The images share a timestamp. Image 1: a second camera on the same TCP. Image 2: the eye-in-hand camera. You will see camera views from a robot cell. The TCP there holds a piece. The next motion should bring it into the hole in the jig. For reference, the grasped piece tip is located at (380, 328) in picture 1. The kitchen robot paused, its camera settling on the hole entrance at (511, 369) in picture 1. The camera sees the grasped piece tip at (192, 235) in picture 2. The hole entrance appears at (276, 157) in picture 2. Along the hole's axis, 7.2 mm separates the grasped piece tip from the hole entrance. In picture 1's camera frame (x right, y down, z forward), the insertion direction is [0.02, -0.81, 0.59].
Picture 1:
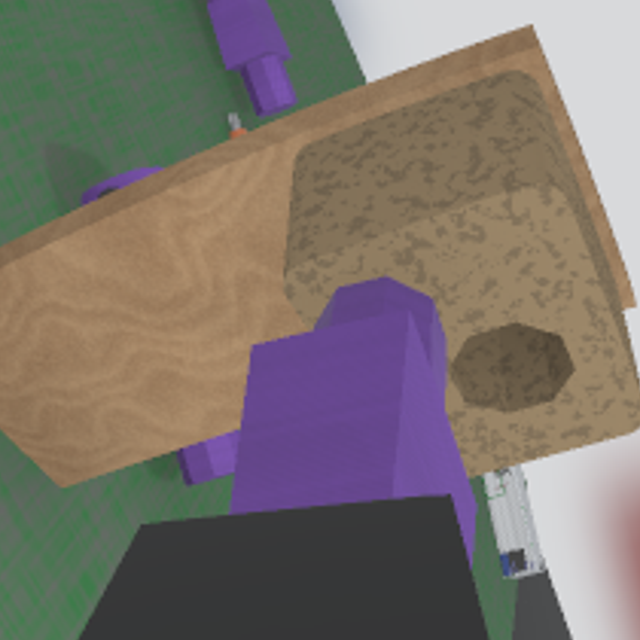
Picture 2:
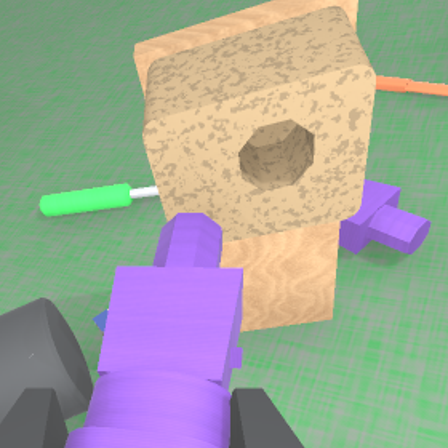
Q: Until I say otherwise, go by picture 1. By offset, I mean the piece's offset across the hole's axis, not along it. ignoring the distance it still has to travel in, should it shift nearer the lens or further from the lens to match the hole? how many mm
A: further from the lens, 14.4 mm
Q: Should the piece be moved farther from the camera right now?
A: Yes
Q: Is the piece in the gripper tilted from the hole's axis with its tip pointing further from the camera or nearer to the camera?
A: further
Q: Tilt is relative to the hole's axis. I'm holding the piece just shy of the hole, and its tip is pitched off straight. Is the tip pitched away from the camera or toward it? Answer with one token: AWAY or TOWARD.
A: AWAY
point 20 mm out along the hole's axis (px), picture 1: (528, 508)
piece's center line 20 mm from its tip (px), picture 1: (367, 461)
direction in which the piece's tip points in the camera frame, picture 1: [0.09, -0.72, 0.69]
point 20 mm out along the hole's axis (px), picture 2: (290, 227)
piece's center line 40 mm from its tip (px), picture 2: (159, 407)
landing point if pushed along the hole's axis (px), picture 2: (192, 212)
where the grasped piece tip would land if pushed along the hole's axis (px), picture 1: (380, 282)
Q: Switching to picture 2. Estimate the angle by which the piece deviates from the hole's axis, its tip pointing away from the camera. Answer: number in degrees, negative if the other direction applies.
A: -0.4
